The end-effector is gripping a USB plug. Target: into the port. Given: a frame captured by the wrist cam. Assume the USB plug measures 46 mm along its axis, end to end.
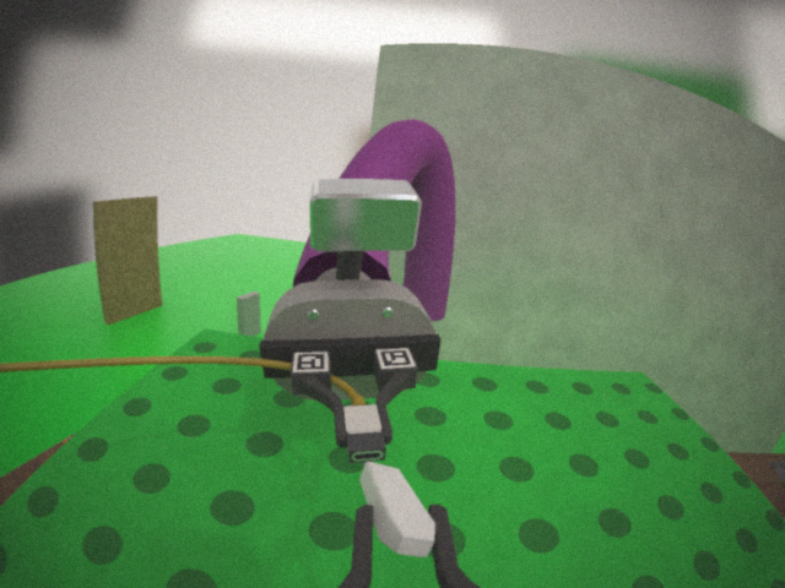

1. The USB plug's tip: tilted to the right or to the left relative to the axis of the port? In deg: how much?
5° left
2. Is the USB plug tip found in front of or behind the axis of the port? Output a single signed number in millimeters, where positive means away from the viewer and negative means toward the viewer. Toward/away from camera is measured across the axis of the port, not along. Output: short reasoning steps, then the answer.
Tip at (375, 466), port at (367, 456)
Gap along the axis ≈ 5.5 mm
Pushed straight in, it lands at (373, 454)
Its miss has a component of 0.9 px toward the viewer
Scale that way ≈ 1.86 px/mm
Offset = 0.9 / 1.86 = 0.5 mm
Final answer: -0.5
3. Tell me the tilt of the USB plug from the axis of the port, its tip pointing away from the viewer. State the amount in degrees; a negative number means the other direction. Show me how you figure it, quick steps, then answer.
If it were straight, the USB plug would be seen about 53° from end-on
It's seen about 23° from end-on
Its back end leans 53 - 23 = 30° toward the viewer, so its tip points away from the viewer
Final answer: 30
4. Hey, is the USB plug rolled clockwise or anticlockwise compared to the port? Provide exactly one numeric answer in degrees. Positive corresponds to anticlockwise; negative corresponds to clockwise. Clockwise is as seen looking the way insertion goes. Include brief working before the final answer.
Across its tip, its midline runs from (363, 463) to (387, 469)
Matched to the port, that would run from (362, 467) to (388, 465)
So it's rolled about 23° clockwise
Final answer: -23
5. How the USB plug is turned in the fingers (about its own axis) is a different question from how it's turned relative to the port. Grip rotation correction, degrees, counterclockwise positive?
+19°
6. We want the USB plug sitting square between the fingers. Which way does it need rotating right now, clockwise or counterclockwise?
It needs rotating counterclockwise, by 19°.
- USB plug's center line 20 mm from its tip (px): (388, 492)
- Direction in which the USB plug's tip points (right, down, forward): [-0.18, 0.12, 0.98]
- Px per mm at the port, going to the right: 3.0
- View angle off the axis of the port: 51°
